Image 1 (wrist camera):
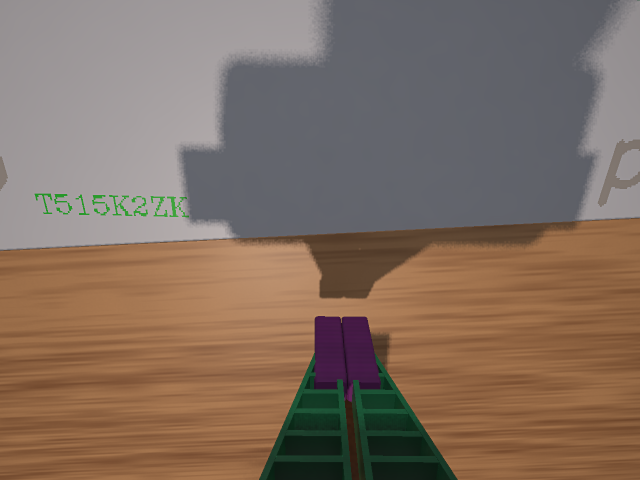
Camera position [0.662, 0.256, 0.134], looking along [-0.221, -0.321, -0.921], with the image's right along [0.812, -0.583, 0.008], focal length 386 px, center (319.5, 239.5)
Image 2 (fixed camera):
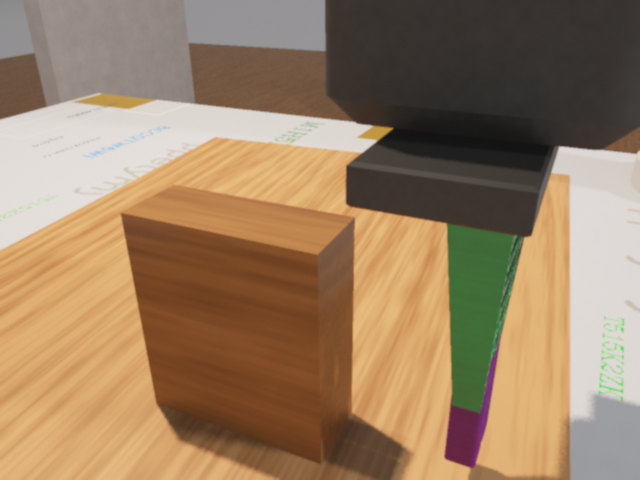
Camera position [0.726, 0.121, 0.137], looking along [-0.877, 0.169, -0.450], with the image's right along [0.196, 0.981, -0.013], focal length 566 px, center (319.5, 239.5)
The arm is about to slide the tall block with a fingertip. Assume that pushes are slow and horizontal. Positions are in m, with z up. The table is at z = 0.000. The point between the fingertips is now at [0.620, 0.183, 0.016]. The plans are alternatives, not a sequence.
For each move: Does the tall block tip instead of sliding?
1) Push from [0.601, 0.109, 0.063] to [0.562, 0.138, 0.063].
Yes.
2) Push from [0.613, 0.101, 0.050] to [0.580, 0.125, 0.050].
Yes.
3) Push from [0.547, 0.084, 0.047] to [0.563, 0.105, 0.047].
No.
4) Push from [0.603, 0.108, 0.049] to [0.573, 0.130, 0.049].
Yes.
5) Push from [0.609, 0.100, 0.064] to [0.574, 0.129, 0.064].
Yes.
